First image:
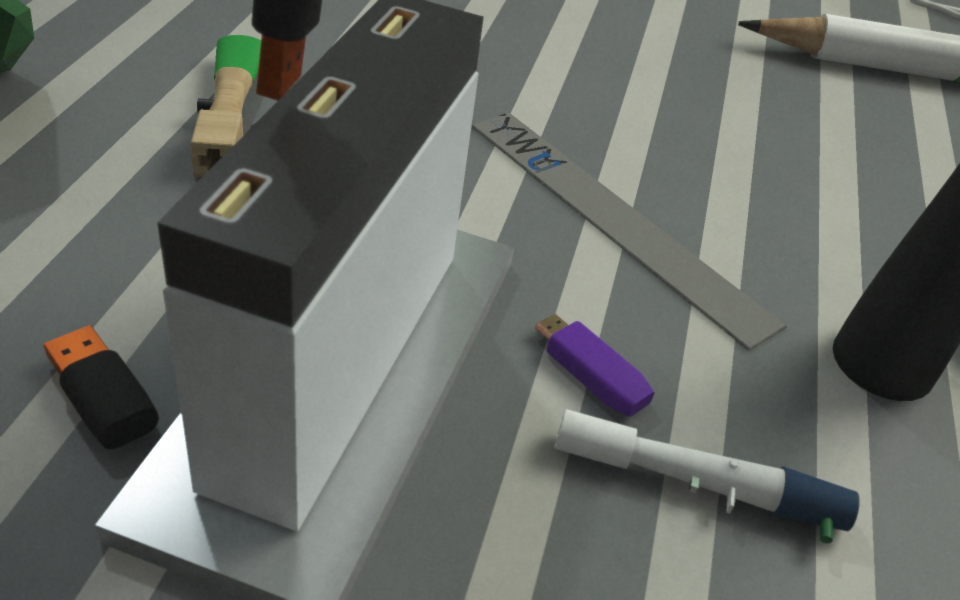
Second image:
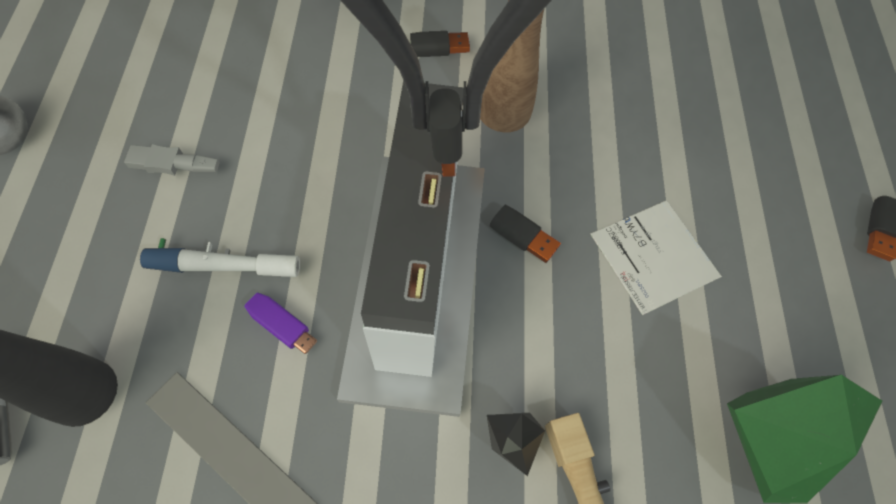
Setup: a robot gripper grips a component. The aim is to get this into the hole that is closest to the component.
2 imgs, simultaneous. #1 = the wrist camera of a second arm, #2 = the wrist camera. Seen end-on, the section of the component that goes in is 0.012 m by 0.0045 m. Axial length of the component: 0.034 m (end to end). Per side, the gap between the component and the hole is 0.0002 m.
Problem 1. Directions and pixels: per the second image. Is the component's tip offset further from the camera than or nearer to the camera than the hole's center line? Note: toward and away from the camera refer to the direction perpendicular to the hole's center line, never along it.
further

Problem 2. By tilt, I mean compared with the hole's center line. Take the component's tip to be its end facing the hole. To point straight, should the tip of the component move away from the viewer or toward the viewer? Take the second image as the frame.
toward

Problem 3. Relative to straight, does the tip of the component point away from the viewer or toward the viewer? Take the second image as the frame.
away

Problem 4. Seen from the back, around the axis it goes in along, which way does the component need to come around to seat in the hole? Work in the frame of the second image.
Clockwise

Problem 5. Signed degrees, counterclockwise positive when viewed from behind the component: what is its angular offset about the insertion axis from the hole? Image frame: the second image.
+6

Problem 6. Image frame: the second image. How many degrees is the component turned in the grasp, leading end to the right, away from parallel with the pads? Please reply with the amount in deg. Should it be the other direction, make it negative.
+3

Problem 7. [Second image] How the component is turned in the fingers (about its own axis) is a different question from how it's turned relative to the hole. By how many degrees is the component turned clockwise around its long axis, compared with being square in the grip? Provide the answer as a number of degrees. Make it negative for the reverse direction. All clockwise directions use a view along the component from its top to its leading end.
0

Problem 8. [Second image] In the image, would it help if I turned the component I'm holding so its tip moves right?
No

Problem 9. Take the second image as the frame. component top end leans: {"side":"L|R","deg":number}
{"side":"L","deg":5}
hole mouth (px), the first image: (327, 96)
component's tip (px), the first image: (278, 85)
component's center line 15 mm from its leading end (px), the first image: (287, 9)
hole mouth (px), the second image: (429, 189)
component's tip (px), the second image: (449, 161)
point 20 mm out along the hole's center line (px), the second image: (431, 157)
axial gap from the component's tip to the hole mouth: 0.006 m
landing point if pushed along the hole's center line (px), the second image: (448, 169)
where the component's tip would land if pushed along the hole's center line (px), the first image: (279, 110)

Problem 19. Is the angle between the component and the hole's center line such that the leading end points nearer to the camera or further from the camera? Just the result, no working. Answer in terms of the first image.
nearer
